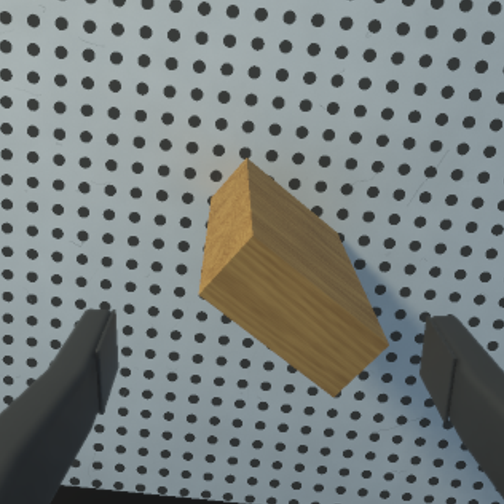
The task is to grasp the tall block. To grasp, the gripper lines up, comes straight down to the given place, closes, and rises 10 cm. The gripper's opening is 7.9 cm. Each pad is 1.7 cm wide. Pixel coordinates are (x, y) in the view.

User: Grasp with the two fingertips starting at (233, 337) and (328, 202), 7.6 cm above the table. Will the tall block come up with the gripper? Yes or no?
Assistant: Yes
